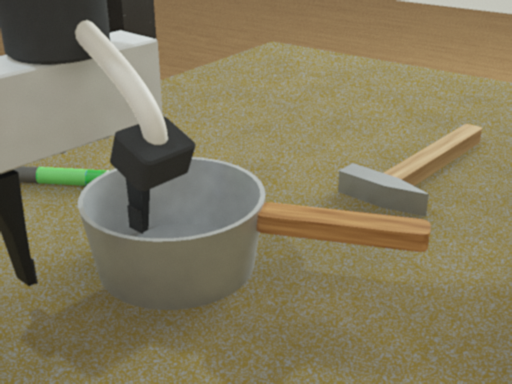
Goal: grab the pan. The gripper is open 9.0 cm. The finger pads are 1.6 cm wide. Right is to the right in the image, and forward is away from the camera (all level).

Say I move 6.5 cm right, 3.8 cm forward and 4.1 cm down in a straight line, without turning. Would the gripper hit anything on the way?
Yes
